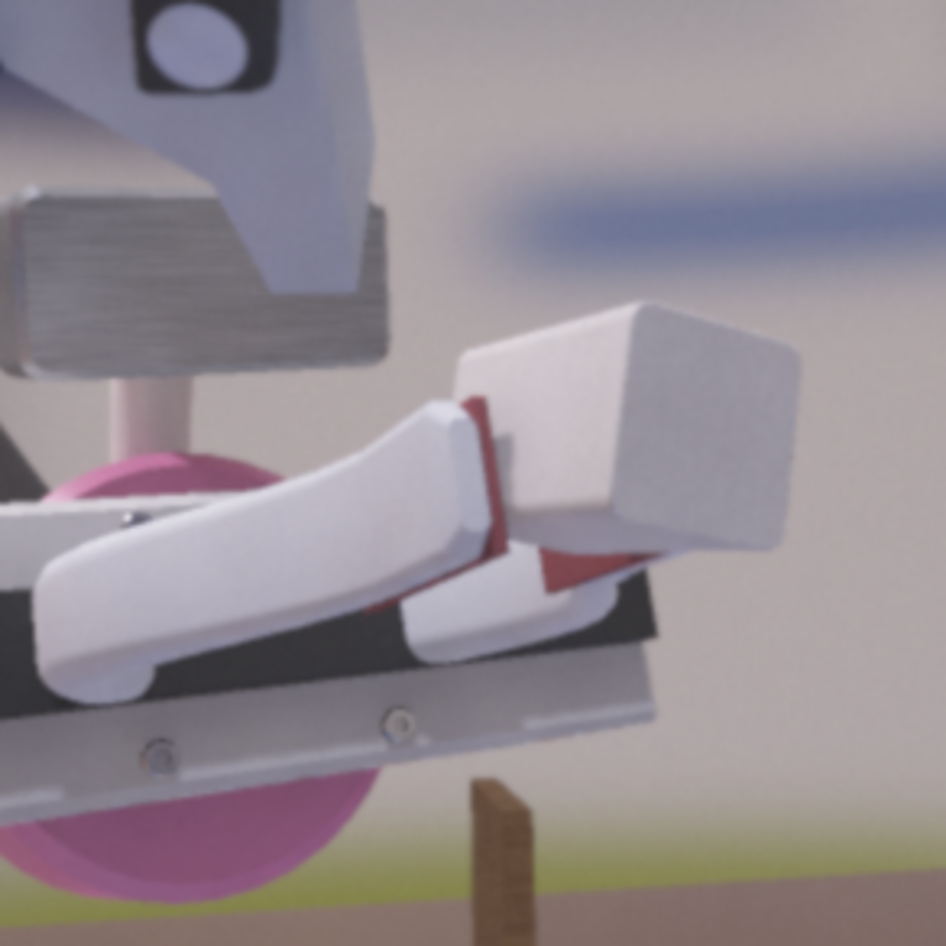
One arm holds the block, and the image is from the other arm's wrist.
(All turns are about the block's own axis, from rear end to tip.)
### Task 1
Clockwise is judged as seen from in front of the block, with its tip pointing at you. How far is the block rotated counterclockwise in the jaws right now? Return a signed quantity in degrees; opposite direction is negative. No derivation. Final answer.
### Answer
-13
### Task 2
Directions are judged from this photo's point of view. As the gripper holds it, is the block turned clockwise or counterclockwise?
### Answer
Clockwise
